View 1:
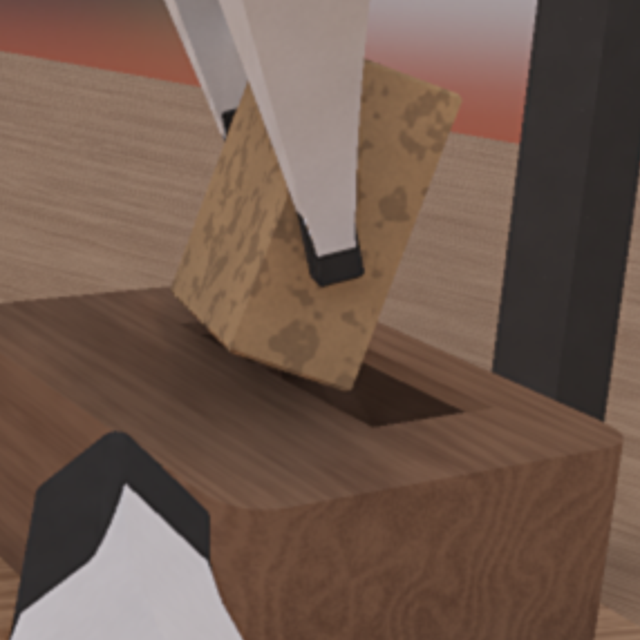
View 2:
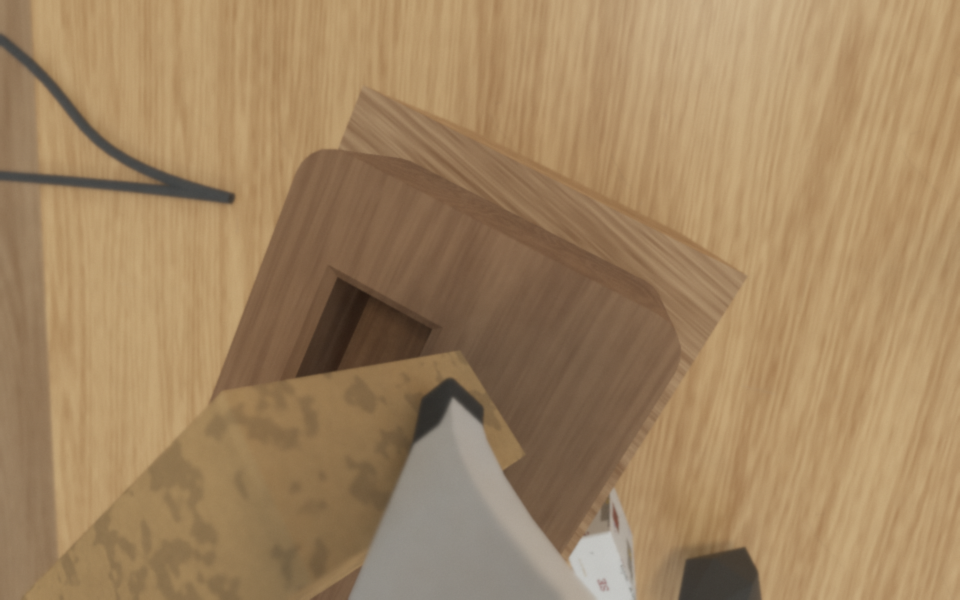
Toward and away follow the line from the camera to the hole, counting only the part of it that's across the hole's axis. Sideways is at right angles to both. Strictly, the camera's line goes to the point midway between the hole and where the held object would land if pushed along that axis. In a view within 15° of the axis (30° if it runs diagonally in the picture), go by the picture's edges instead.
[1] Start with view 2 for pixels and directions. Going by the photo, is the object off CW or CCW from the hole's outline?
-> It's off 23° CW.
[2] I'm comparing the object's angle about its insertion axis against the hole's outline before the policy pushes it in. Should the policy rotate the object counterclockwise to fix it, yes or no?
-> Yes.
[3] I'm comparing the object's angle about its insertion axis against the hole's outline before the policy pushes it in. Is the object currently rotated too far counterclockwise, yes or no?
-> No.
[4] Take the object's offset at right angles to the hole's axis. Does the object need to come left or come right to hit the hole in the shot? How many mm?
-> Left, 16 mm
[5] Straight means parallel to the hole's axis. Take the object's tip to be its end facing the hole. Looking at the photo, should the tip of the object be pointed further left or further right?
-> It should be pointed further left.
